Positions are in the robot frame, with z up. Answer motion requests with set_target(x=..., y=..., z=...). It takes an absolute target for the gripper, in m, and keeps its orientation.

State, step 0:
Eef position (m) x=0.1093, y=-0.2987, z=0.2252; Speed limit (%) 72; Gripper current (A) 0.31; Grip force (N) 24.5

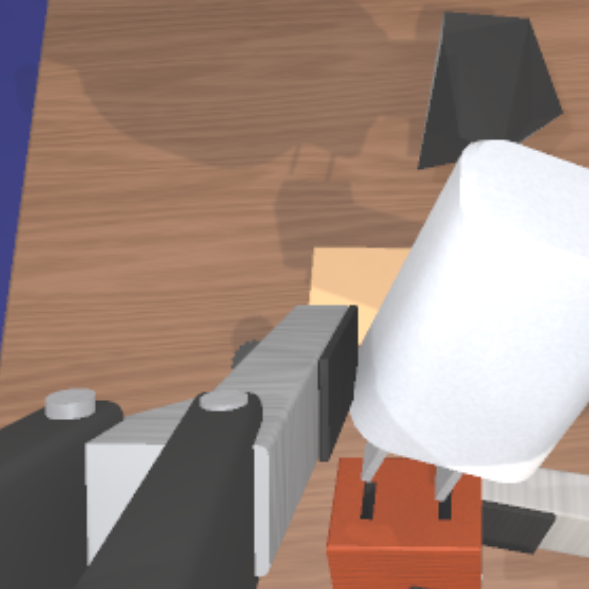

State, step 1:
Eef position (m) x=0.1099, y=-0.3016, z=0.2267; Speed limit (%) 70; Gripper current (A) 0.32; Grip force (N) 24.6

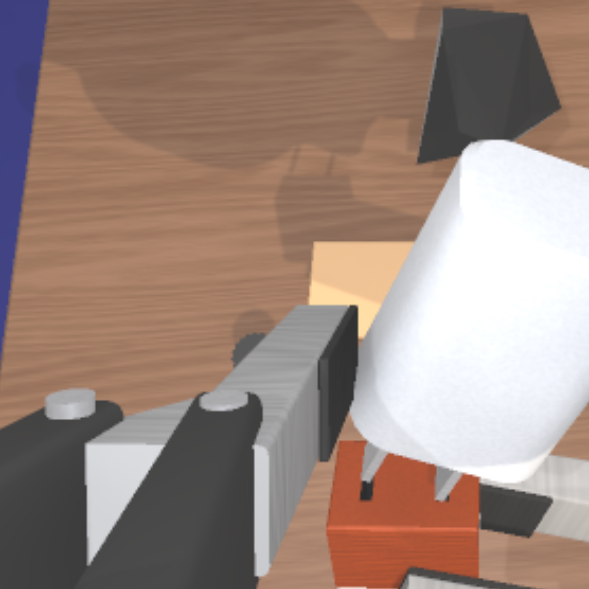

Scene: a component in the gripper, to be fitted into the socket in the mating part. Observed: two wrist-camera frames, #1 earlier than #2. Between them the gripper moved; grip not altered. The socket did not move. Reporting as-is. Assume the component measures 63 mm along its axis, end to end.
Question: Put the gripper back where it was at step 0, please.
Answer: set_target(x=0.1093, y=-0.2987, z=0.2252)

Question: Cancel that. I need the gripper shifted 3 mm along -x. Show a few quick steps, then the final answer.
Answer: Now at x=0.1099, y=-0.3016, z=0.2267
Move by x=-0.0030, y=0.0000, z=0.0000
x: 0.1099 - 0.0030 = 0.1069
y: -0.3016 + 0.0000 = -0.3016
z: 0.2267 + 0.0000 = 0.2267
Final answer: set_target(x=0.1069, y=-0.3016, z=0.2267)
